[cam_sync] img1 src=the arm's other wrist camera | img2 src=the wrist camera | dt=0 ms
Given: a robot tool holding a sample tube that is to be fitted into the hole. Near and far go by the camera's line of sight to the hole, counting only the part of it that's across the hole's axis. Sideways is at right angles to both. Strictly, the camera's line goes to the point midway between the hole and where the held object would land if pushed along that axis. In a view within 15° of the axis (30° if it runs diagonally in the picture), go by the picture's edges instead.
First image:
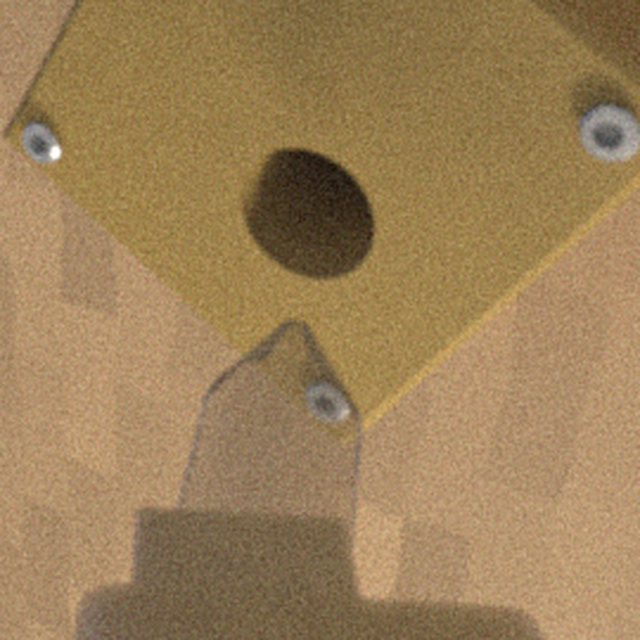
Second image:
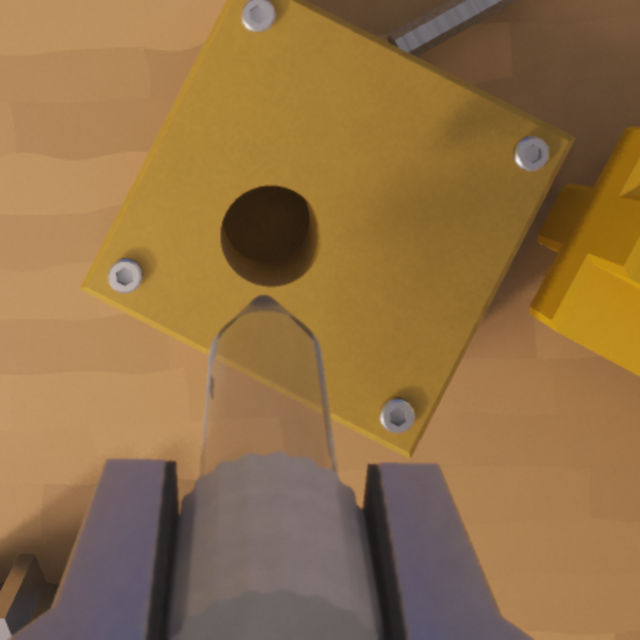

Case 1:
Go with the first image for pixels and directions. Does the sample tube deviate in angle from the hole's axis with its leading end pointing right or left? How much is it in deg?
17 degrees left
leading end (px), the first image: (295, 334)
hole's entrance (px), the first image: (305, 215)
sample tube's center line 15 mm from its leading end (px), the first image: (276, 448)
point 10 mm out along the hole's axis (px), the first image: (264, 259)
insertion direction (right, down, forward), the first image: [0.51, -0.39, 0.77]
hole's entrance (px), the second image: (270, 236)
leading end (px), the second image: (263, 305)
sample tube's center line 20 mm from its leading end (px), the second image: (266, 404)
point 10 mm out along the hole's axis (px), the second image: (273, 245)
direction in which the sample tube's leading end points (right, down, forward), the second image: [0.02, -0.33, 0.95]
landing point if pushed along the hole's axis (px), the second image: (260, 280)
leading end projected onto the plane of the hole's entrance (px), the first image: (363, 248)
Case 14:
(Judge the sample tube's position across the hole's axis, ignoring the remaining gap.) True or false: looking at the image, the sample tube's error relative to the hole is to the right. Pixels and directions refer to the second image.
False
